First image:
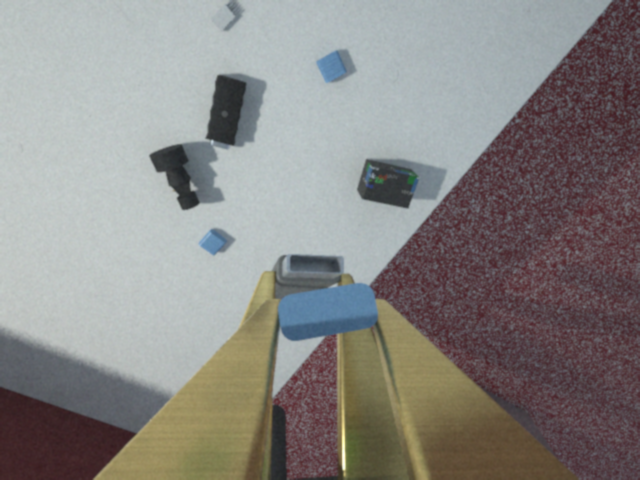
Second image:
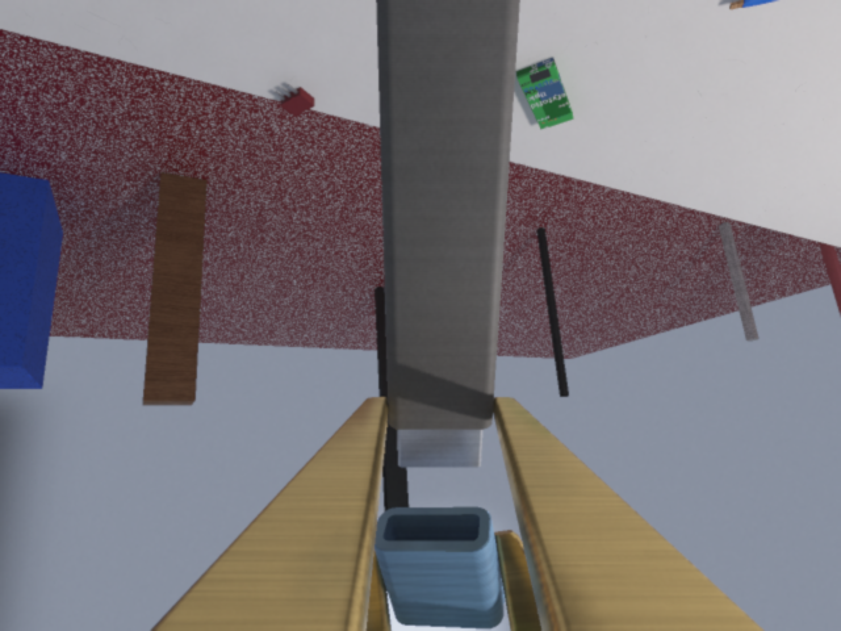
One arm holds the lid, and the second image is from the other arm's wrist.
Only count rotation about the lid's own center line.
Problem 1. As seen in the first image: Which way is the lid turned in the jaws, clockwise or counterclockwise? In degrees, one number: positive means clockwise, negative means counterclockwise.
-10
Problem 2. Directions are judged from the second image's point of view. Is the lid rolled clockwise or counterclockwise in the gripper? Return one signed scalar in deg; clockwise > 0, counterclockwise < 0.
+10
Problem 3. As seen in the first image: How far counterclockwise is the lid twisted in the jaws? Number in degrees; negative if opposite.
+10
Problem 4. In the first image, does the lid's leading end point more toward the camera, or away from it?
Away
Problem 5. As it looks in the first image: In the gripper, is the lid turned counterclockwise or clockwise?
Counterclockwise
